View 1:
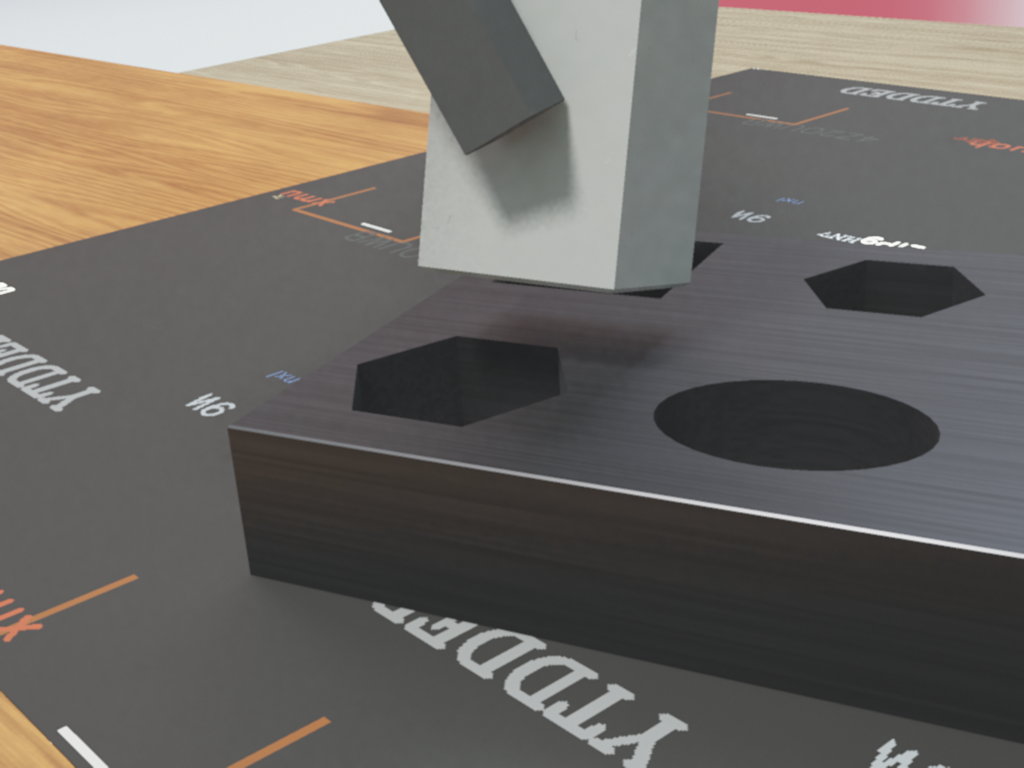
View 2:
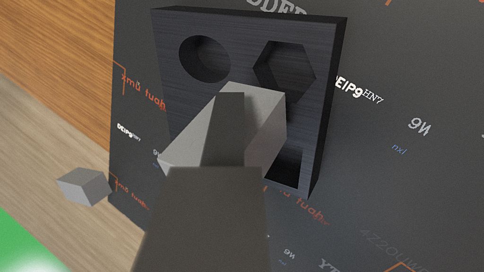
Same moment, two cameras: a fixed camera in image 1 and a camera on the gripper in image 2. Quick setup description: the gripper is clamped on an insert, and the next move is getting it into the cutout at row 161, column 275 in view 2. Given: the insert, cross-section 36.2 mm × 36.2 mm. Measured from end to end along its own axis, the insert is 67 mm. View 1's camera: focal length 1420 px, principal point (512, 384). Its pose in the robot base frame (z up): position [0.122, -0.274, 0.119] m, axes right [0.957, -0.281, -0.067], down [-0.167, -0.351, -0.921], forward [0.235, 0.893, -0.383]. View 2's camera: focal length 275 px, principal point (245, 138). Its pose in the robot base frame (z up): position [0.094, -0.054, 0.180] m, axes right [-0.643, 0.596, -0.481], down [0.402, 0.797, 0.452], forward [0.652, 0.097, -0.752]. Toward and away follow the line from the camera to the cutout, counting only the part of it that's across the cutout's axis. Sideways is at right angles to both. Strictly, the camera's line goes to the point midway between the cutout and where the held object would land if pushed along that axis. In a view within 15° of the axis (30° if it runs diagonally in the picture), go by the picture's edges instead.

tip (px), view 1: (558, 278)
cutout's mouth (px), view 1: (609, 262)
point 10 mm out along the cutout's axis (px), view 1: (607, 215)
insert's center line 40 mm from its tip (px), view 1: (578, 47)
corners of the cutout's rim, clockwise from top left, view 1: (490, 282), (566, 230), (723, 243), (660, 298)
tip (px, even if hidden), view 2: (259, 110)
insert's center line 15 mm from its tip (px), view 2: (247, 125)
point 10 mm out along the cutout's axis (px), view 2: (270, 169)
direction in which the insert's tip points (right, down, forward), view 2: [0.48, -0.67, 0.56]
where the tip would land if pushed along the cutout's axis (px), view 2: (267, 103)
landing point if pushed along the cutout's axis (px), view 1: (561, 339)
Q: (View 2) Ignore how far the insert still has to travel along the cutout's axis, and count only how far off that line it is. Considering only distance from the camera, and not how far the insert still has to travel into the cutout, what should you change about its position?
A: Move it farther from the camera
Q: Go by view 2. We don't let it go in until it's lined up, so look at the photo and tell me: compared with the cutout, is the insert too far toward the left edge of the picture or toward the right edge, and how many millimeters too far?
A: Toward the left edge, 31.6 mm
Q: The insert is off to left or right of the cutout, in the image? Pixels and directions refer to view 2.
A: Left
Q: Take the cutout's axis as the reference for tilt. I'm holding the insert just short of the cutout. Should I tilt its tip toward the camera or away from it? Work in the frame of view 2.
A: Away from the camera.
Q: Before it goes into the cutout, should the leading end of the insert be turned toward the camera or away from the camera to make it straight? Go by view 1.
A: away
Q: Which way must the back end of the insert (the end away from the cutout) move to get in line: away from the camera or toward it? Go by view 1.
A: Toward it
